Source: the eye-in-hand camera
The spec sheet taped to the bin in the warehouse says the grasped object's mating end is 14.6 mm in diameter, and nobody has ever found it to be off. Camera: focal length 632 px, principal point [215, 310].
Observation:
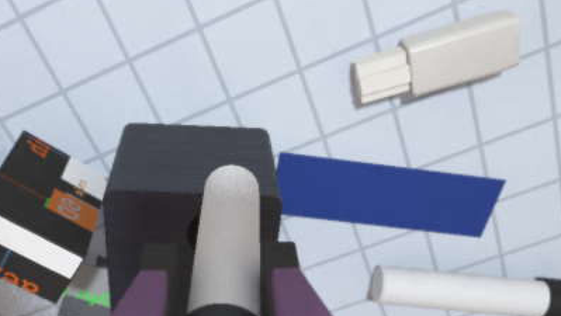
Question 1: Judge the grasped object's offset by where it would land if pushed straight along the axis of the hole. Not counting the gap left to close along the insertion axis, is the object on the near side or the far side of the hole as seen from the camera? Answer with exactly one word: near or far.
near
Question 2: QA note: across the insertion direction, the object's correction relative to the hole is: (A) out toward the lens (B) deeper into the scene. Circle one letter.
B
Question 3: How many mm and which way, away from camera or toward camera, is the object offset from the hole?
15 mm toward the camera.
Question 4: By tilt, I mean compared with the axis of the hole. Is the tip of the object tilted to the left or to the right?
The tip is tilted to the right.
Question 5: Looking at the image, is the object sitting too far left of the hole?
No
